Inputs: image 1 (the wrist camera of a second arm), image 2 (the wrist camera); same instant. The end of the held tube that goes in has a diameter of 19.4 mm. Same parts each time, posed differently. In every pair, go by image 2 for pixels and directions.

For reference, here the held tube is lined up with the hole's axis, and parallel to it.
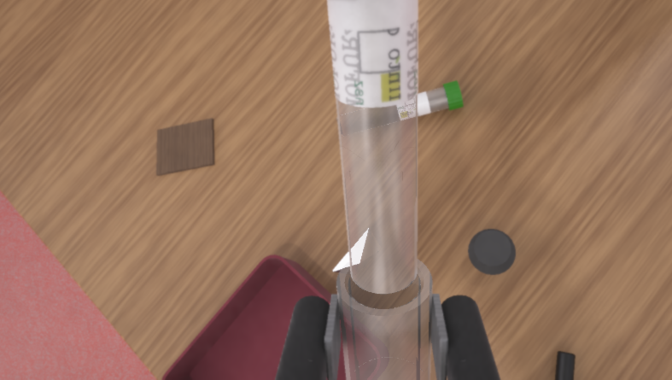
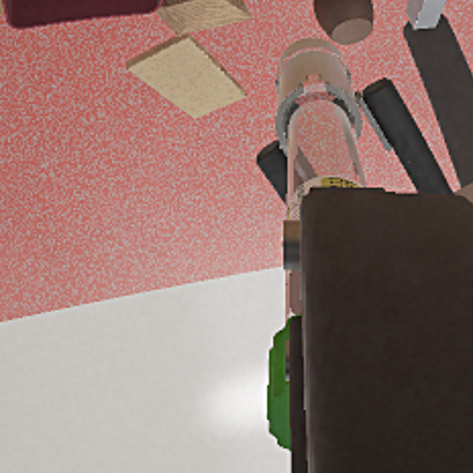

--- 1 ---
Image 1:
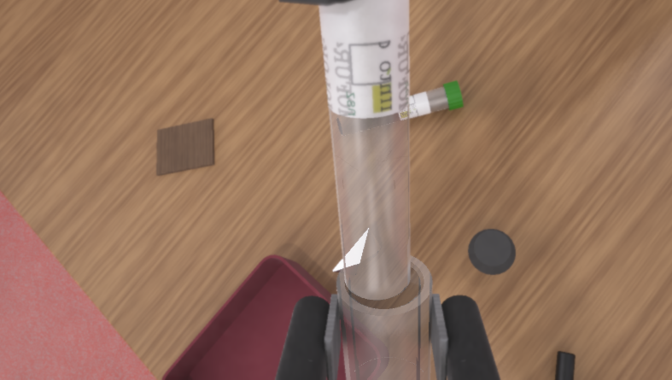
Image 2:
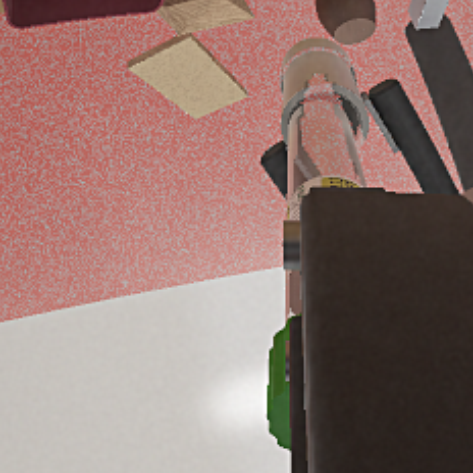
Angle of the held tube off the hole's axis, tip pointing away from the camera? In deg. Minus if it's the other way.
0
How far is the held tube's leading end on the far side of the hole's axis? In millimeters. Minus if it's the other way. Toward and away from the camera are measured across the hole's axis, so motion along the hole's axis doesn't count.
0
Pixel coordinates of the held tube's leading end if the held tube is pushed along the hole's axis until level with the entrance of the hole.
(319, 127)

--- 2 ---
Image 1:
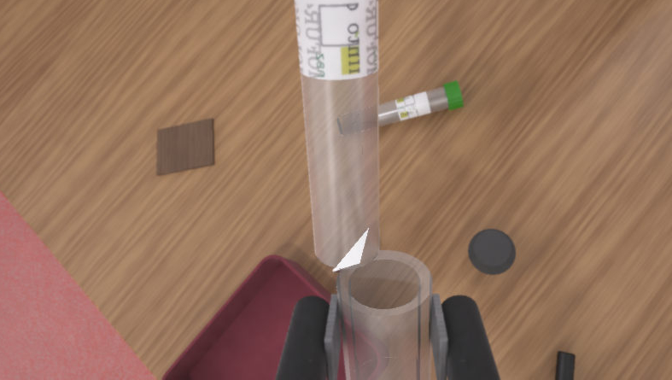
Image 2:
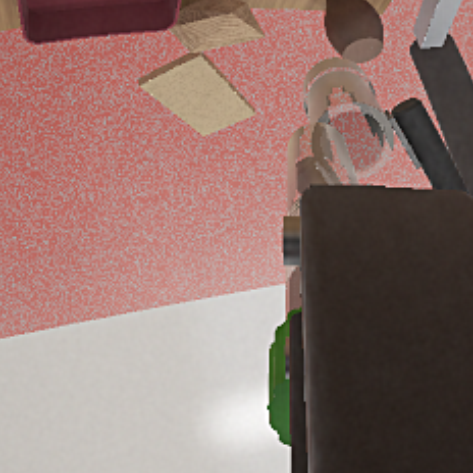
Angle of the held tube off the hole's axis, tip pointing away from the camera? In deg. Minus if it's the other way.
3
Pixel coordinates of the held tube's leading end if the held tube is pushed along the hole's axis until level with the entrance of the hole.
(315, 143)

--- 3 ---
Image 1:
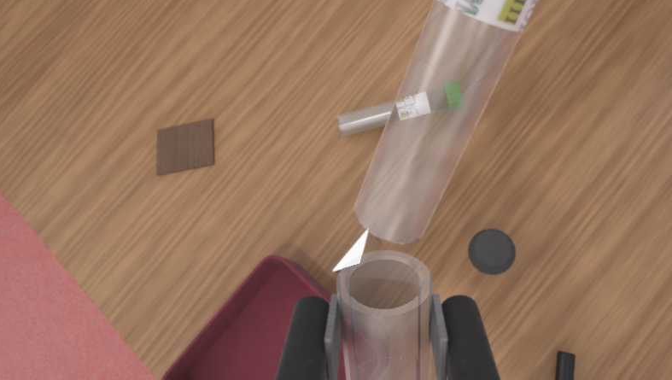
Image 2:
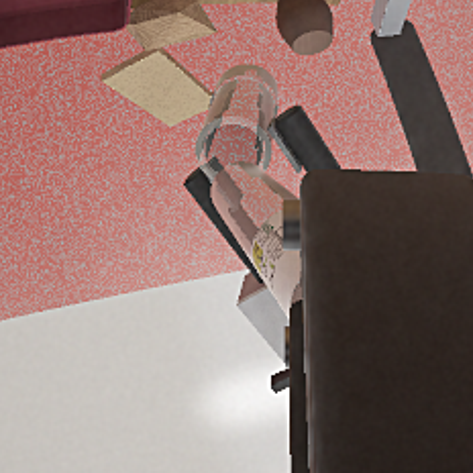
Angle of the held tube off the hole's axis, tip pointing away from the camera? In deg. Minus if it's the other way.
16
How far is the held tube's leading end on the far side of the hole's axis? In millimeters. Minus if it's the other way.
2
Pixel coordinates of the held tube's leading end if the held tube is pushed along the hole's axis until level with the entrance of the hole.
(244, 159)

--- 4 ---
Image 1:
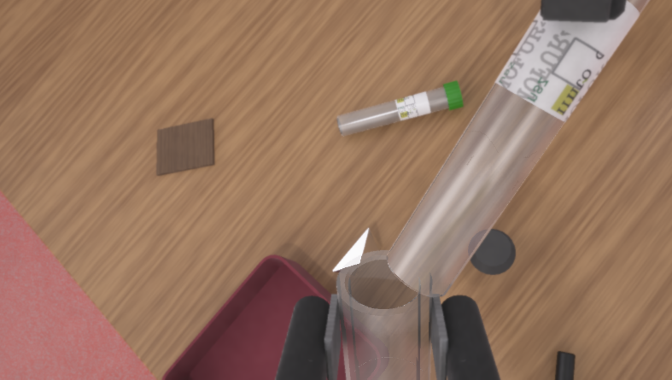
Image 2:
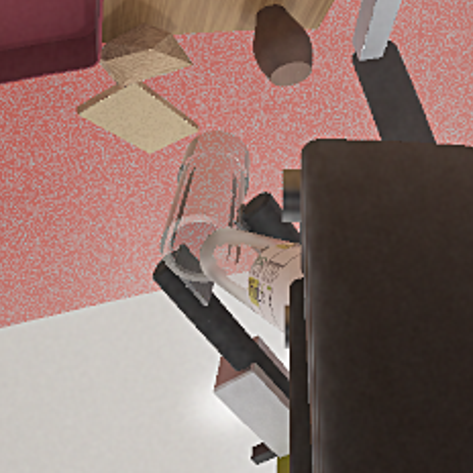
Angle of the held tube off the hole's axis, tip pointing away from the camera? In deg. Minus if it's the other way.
30
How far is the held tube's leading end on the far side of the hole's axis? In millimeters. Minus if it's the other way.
-3
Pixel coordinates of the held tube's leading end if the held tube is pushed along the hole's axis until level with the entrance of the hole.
(227, 246)

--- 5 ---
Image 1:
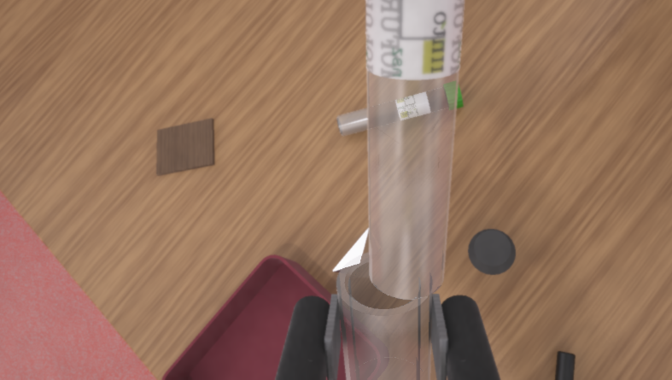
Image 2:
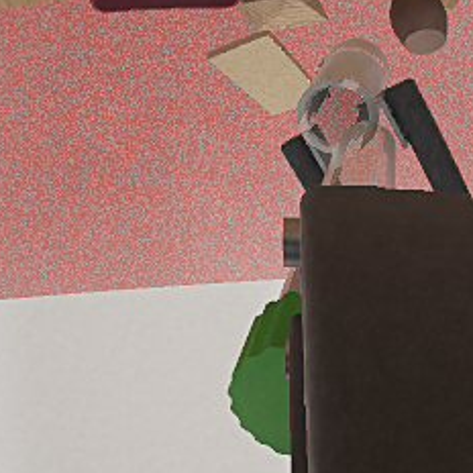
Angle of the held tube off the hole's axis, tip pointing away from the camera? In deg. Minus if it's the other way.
3
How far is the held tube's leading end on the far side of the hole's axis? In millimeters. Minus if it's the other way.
4
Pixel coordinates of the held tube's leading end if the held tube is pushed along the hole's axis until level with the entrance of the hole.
(369, 137)
